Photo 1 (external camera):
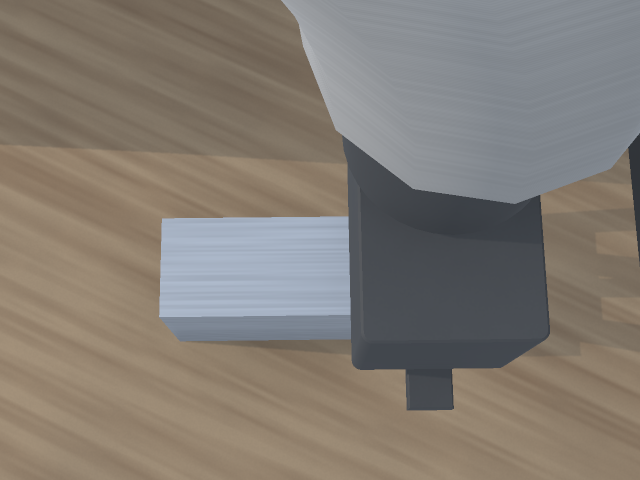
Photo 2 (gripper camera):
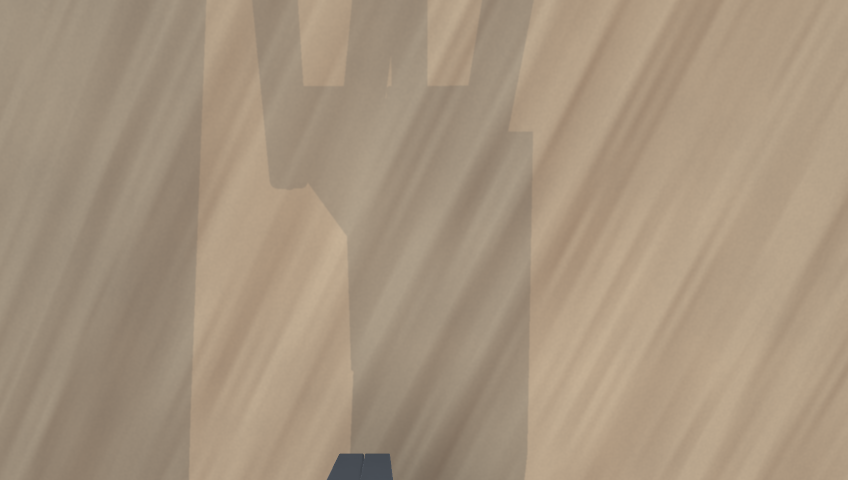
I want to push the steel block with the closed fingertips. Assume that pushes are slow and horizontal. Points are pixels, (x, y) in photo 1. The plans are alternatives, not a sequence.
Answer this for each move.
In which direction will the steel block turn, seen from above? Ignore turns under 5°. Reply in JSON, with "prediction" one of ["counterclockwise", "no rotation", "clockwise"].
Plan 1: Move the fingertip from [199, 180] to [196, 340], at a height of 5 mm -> {"prediction": "counterclockwise"}
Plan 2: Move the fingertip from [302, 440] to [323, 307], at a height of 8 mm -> {"prediction": "counterclockwise"}
